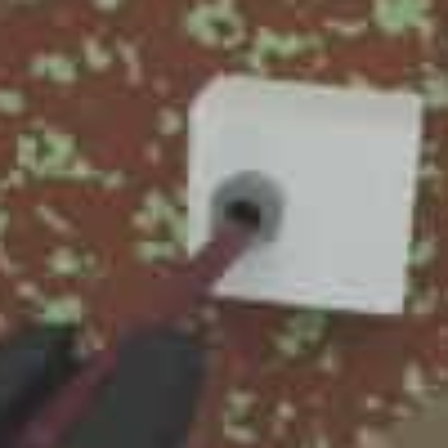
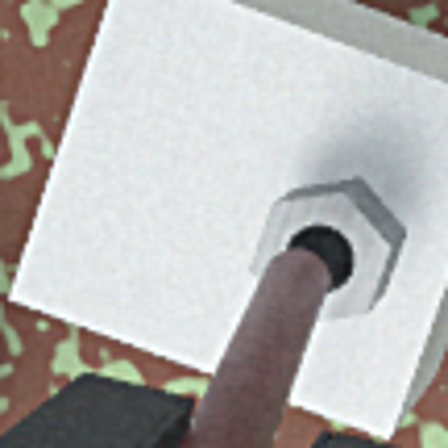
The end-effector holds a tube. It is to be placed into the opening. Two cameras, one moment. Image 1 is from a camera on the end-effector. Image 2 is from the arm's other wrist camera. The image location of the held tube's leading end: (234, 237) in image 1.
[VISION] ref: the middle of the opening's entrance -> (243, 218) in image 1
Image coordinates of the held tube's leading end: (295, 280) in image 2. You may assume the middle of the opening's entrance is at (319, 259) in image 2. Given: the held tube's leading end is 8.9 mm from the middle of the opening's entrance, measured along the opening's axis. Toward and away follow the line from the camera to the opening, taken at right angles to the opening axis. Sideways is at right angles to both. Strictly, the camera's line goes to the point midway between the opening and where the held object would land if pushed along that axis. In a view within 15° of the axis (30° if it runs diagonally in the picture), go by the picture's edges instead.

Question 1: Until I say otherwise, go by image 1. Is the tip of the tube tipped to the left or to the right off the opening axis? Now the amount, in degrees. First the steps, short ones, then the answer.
Tip at (234, 237)
50 mm back along its center line: (108, 374)
If it were straight, that would be at (165, 381)
The difference has a component of 55.2 px to the left
At about 7.36 px/mm, that's 55.2 / 7.36 = 7.5 mm
Its rear end leans asin(7.5 / 50) = 9° that way, so its tip points to the right
=> Right, 9 deg
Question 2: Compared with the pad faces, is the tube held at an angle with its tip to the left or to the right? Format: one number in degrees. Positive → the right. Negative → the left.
10
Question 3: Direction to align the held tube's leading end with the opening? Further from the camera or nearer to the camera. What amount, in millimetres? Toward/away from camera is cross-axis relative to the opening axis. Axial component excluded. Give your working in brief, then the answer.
Image 1: tip at (234, 237), opening at (243, 218)
Image 2: tip at (295, 280), opening at (319, 259)
Let g be the gap along the axis, d the offset away from image 1's camera, and s the offset to the right in image 1
s ≈ -0.1 mm
In image 1 it looks 3.8 mm out along the axis: 0.42 g + 0.91 d = 3.8
In image 2 it looks 3.0 mm out along the axis: 0.35 g - 0.93 d + 0.11 s = 3.0
Solving: g = 8.8 mm, d = 0.1 mm
=> Nearer, 0.1 mm
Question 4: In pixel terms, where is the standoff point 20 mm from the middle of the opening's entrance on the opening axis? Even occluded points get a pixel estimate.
(222, 262)
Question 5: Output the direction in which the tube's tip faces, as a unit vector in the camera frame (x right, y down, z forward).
[0.18, -0.28, 0.94]
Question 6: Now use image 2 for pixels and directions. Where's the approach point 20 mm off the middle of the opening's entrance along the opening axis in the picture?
(259, 311)
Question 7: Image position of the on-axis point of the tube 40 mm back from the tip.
(231, 433)
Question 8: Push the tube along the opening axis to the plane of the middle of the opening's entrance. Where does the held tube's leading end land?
(320, 258)
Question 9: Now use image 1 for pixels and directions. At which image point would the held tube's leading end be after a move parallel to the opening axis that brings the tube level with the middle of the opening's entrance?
(242, 218)
